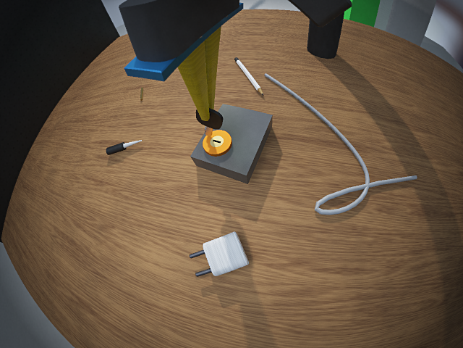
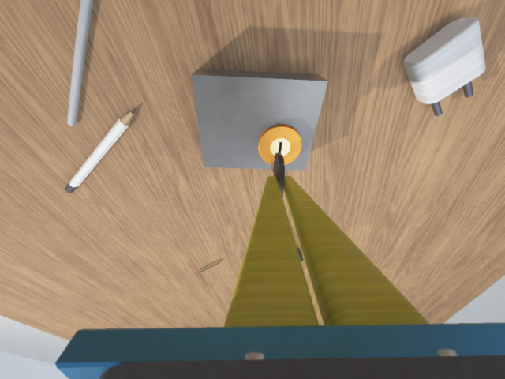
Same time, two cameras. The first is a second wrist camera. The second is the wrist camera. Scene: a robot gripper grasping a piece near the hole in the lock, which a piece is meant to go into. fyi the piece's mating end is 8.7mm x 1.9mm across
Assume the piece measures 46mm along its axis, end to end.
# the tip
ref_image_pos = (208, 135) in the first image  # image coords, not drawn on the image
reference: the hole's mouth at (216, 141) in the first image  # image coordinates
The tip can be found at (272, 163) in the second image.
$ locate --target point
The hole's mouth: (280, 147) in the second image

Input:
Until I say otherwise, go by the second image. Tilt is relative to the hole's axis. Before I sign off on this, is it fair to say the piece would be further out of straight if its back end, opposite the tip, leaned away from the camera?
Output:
No
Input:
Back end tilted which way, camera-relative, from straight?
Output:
Toward the camera.
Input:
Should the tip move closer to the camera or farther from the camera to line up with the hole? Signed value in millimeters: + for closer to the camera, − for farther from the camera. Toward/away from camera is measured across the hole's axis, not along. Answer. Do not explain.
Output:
11.3
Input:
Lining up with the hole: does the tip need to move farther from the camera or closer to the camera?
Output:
Closer
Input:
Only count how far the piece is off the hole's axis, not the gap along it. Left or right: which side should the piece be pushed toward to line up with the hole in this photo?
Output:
right
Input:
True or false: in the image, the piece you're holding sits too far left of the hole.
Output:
True
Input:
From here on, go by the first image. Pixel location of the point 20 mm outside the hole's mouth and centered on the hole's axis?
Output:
(212, 129)
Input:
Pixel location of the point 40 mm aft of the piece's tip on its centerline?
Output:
(209, 113)
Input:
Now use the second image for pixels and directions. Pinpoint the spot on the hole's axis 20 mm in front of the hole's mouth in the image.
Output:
(283, 162)
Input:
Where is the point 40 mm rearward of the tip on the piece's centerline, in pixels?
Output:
(280, 180)
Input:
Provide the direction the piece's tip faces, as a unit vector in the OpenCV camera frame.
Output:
[-0.01, -0.37, 0.93]
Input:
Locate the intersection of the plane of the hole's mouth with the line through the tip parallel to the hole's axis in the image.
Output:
(272, 162)
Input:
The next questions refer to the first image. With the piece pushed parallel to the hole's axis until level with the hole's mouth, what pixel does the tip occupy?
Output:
(208, 135)
